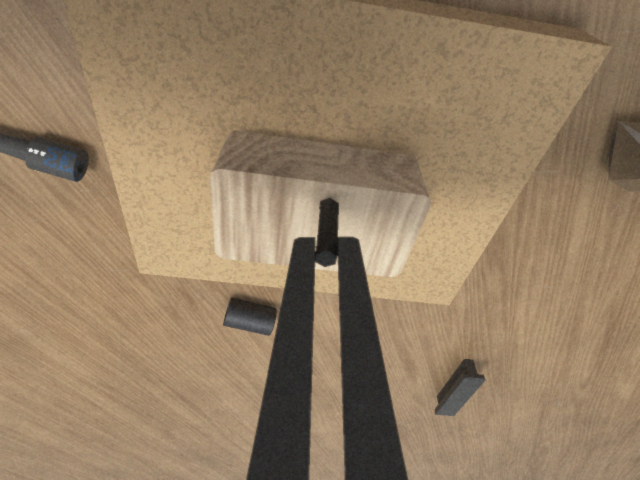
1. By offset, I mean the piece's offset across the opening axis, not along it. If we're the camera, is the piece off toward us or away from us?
toward us
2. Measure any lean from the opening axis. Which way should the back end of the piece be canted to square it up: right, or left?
It should be canted right.
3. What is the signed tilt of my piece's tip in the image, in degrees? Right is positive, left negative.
2°
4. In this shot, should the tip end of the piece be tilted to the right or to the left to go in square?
It should be tilted to the left.
